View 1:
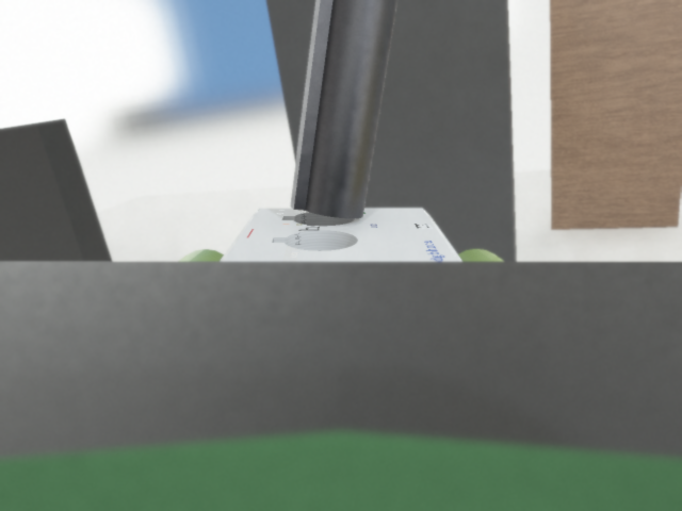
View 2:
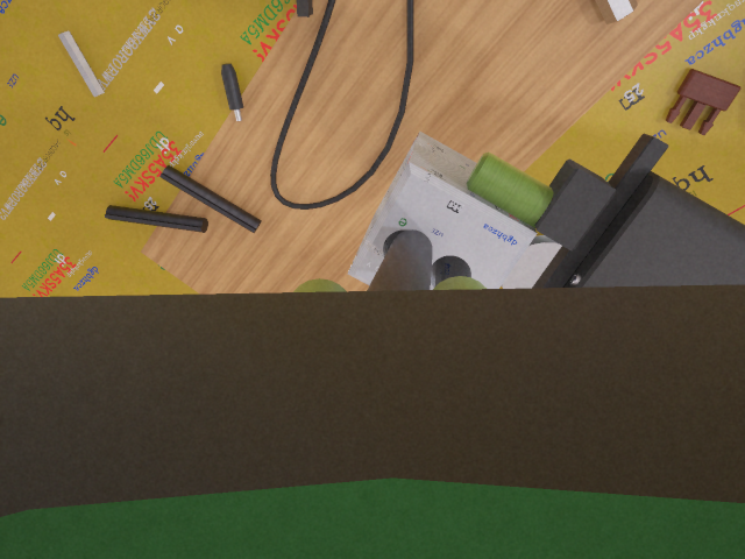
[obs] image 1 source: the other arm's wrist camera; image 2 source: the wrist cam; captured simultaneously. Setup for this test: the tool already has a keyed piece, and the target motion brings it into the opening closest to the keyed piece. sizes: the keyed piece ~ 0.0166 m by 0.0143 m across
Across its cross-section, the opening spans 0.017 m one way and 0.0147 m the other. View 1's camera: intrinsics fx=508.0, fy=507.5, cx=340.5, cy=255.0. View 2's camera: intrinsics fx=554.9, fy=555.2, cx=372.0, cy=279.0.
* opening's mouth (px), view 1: (324, 218)
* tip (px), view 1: (332, 211)
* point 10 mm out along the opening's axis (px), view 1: (323, 175)
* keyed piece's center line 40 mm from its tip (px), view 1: (359, 24)
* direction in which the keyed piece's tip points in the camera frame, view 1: [-0.15, 0.96, 0.24]
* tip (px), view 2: (411, 250)
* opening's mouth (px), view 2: (404, 250)
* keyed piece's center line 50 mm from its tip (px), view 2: (402, 283)
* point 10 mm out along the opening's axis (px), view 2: (401, 260)
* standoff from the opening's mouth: 2 mm
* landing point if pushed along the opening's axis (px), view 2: (412, 248)
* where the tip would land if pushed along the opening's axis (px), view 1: (332, 220)
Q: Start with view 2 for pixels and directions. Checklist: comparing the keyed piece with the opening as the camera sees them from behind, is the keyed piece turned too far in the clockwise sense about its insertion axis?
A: No
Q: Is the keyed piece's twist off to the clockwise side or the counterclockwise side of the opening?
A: counterclockwise
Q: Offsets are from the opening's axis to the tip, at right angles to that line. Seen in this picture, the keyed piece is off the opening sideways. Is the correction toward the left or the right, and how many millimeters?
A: Toward the left, 3 mm
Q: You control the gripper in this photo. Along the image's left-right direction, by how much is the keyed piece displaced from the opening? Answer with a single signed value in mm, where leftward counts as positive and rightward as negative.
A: -3 mm
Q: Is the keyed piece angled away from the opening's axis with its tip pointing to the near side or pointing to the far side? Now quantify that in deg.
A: far side, 9 degrees
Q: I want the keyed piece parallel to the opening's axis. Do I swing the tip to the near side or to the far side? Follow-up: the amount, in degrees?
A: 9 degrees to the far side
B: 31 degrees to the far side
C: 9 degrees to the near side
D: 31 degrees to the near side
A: C
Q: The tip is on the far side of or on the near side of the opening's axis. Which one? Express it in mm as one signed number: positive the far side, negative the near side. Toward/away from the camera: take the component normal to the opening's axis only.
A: -1
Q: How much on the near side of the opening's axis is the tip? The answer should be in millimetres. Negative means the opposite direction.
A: +1
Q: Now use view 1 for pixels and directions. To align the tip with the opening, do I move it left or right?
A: left
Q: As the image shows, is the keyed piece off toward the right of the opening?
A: Yes
